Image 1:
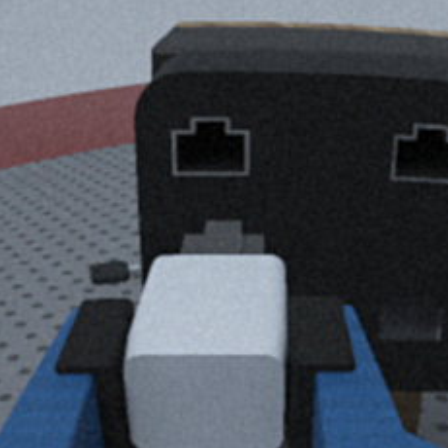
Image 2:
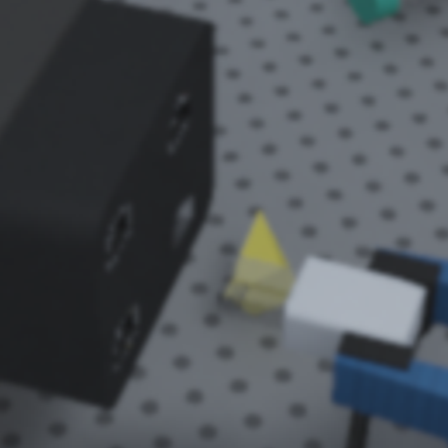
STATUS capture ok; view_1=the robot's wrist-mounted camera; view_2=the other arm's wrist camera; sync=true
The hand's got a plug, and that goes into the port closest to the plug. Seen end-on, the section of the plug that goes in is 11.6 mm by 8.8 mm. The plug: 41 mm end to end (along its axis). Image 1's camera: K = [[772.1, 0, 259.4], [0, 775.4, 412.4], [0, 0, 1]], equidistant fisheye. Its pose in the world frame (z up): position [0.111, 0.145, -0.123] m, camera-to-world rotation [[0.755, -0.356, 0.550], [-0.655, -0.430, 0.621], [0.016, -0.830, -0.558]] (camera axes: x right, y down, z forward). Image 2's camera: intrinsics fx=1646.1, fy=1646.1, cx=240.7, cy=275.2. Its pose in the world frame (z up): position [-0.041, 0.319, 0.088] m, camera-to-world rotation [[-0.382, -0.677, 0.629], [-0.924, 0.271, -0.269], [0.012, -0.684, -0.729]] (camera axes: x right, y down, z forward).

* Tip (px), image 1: (225,254)
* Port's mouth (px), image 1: (210,153)
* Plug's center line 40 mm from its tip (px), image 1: (205,402)
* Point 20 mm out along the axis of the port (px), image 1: (203,187)
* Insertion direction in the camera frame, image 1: [-0.01, -0.56, 0.83]
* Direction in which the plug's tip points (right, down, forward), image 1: [0.01, -0.56, 0.83]
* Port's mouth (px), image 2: (119,236)
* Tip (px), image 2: (226,283)
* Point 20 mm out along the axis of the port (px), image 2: (210,259)
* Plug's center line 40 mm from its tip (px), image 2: (410,332)
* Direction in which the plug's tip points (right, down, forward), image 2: [-0.94, -0.25, 0.21]
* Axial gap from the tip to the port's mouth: 2.26 cm
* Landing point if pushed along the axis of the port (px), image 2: (126,258)
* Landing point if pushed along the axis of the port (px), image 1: (229,206)
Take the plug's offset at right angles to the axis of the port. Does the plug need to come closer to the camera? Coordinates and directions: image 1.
Yes.
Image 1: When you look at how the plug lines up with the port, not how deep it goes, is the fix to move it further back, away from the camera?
No
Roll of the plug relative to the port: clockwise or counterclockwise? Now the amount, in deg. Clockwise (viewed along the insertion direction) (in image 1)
Counterclockwise, 1.1 degrees
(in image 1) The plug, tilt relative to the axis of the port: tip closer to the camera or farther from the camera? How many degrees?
Closer, 0.3 degrees
